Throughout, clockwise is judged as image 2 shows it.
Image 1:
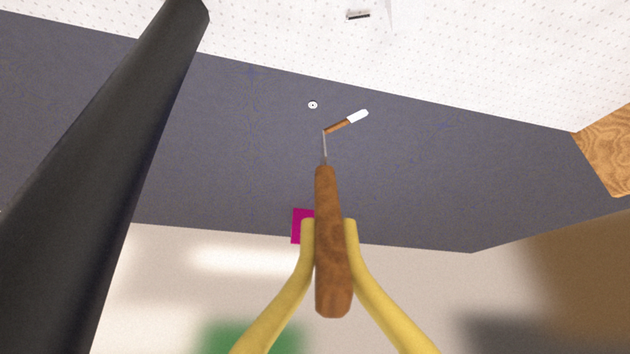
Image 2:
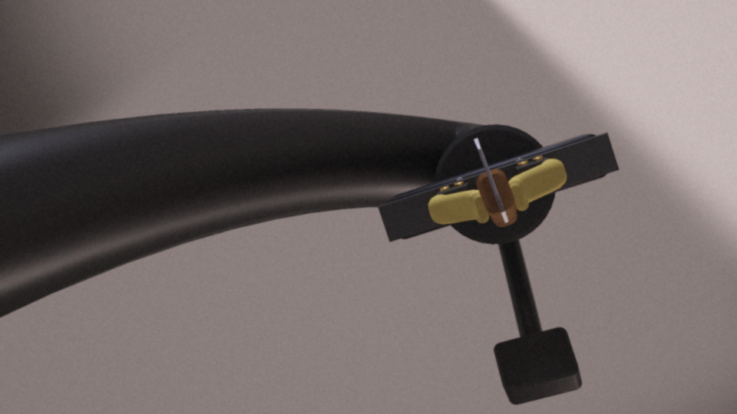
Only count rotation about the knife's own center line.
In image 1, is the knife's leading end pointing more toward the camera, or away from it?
Away

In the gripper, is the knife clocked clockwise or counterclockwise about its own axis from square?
Counterclockwise

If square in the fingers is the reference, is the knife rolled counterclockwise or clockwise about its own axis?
Counterclockwise
